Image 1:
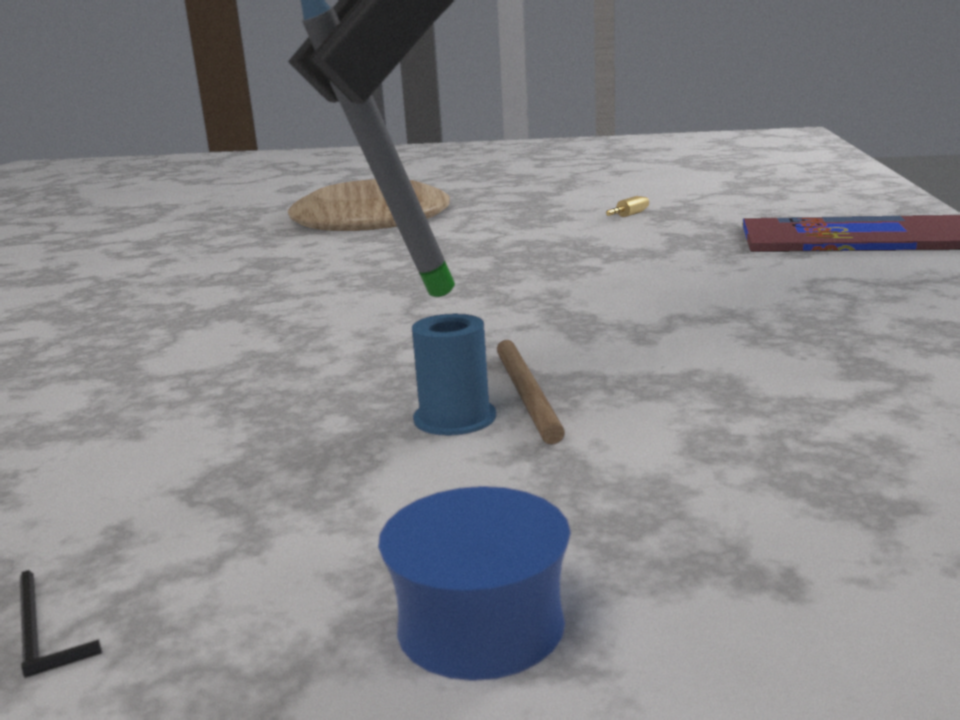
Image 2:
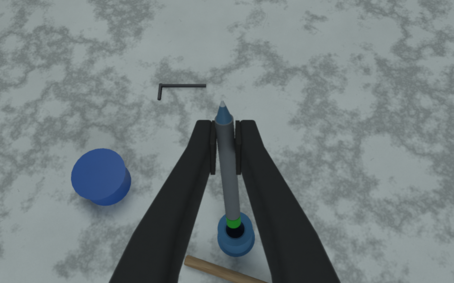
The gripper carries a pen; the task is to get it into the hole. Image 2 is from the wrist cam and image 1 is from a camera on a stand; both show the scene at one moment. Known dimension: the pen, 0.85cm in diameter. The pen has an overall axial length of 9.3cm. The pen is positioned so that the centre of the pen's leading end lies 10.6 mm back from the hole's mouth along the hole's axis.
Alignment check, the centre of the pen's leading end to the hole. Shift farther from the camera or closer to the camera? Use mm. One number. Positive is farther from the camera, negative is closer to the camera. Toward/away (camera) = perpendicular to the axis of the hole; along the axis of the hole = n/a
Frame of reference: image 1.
0.8

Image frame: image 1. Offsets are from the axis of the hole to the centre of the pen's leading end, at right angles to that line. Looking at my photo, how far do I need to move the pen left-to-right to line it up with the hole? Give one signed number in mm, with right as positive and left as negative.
+0.6 mm

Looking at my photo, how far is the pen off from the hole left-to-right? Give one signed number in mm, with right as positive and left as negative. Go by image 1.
-0.6 mm

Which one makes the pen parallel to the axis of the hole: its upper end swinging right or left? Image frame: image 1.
right

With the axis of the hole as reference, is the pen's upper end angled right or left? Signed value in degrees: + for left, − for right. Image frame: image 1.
18

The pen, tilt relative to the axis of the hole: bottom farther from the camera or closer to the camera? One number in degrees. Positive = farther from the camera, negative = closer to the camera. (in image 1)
10
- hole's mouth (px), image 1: [447, 324]
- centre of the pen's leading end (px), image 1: [443, 291]
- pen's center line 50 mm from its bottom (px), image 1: [372, 134]
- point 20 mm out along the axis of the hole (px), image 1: [442, 259]
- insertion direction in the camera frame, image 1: [0.06, 0.93, 0.36]
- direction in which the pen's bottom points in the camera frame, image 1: [0.35, 0.79, 0.50]
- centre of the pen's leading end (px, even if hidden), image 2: [233, 223]
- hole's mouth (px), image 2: [235, 228]
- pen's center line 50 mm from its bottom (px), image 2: [228, 167]
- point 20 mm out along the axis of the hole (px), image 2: [234, 220]
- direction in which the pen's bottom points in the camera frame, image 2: [0.06, 0.71, 0.71]
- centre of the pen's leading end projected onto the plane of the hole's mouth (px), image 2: [234, 226]
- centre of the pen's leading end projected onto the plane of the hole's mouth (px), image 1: [445, 325]

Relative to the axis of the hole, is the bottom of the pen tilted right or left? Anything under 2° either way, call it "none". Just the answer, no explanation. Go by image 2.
none

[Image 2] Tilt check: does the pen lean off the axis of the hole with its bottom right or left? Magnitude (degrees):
right, 1°

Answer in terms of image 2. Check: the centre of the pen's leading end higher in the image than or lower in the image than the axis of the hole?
higher
